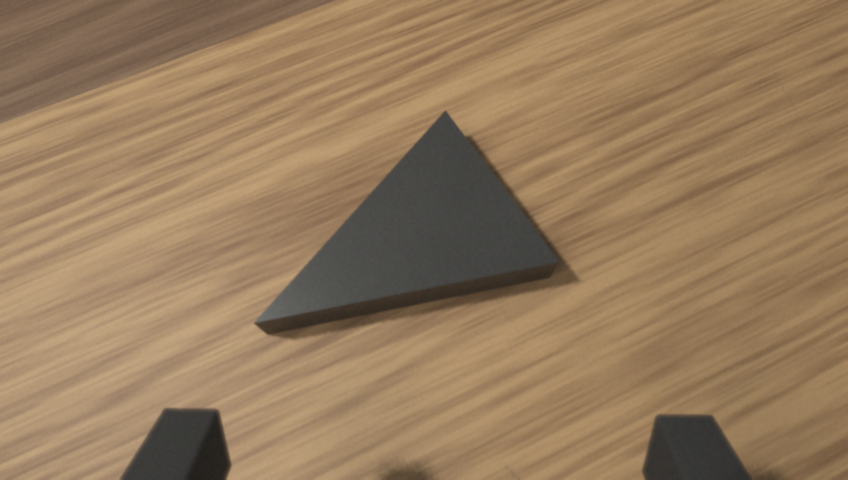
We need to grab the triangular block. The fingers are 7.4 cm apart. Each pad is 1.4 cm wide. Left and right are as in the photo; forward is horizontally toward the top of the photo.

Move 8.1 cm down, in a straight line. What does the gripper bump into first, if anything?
The table

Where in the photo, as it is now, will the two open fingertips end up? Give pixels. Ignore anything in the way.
[313, 454] and [558, 457]

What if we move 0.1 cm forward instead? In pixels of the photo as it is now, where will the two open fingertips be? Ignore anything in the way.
[225, 433] and [646, 439]

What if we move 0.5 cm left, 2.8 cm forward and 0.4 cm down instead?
[223, 293] and [596, 296]
